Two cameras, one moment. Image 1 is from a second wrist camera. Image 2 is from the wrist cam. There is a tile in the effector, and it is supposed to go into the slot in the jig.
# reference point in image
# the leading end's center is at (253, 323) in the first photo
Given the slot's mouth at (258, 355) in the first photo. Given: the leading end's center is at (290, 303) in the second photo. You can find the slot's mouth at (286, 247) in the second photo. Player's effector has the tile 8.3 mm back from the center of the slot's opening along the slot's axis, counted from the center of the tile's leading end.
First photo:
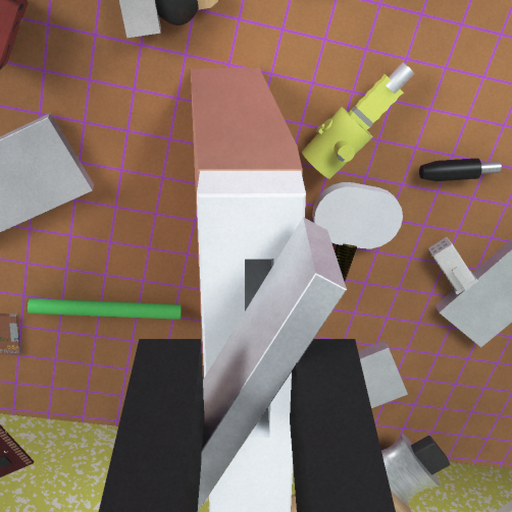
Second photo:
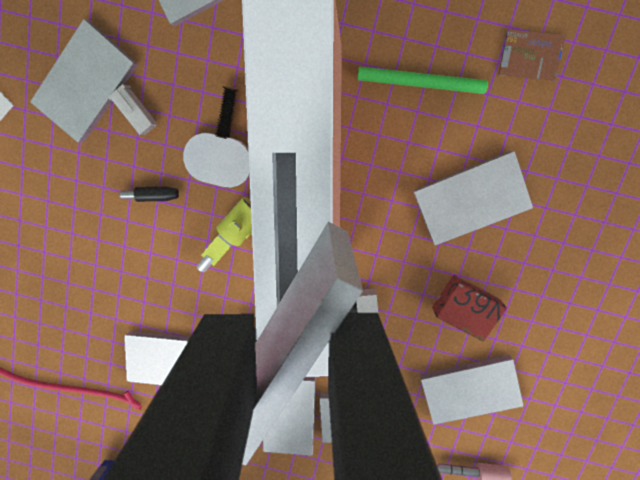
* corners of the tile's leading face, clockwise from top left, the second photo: (328, 221), (347, 231), (258, 374), (240, 367)
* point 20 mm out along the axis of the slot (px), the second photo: (281, 265)

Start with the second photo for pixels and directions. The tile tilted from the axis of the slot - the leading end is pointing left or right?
left

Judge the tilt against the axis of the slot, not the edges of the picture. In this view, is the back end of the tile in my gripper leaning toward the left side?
No

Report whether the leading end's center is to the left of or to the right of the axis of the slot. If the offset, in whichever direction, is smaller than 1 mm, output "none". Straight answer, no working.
right

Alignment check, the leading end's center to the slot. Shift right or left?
left
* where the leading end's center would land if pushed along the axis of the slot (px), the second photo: (292, 294)
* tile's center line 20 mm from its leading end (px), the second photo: (288, 340)

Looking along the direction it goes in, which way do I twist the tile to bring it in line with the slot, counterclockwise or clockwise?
Twist it 29.0° counterclockwise.

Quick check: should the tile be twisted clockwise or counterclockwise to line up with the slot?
counterclockwise
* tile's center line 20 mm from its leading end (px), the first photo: (252, 361)

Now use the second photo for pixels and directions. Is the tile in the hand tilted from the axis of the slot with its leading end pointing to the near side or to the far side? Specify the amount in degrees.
8.0 degrees to the near side

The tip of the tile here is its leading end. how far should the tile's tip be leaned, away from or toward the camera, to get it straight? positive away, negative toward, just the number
+8.0°

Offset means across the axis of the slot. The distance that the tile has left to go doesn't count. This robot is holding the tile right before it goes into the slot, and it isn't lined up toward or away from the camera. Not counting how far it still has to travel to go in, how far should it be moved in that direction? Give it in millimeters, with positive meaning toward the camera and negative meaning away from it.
+16.3 mm

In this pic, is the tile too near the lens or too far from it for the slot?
Too far
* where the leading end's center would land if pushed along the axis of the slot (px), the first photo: (252, 305)
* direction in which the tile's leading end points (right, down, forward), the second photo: [-0.04, -0.39, 0.92]

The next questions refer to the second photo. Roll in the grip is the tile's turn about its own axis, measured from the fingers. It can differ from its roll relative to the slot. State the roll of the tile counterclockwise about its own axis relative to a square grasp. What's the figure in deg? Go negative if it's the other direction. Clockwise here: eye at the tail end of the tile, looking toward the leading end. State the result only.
-29.0
